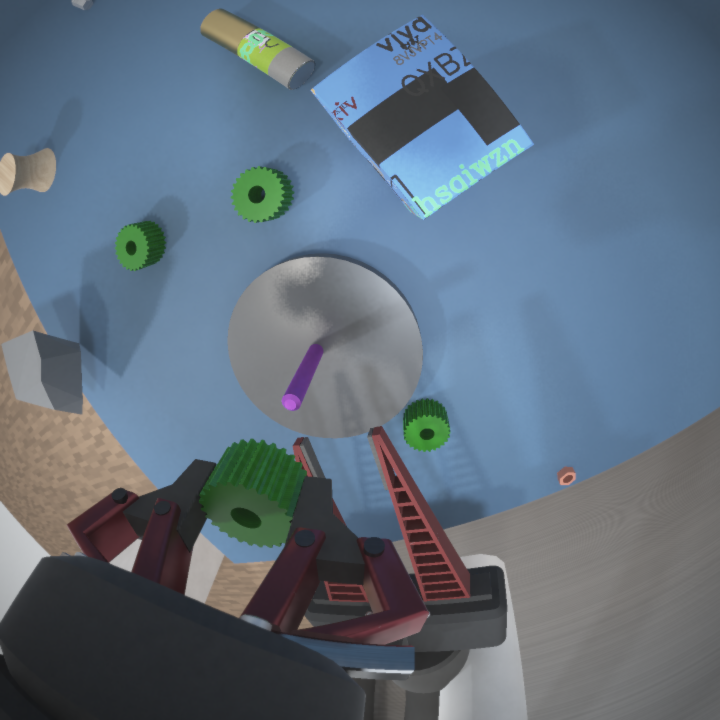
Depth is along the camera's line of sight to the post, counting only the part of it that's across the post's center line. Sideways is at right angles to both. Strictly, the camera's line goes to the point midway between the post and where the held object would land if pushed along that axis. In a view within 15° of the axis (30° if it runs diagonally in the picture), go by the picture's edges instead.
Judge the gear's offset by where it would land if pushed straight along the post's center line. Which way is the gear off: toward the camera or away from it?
Toward the camera, 3.5 mm.
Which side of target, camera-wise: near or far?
Near.
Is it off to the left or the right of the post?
right
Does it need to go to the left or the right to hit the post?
left
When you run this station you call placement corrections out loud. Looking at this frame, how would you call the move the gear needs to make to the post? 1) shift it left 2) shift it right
1
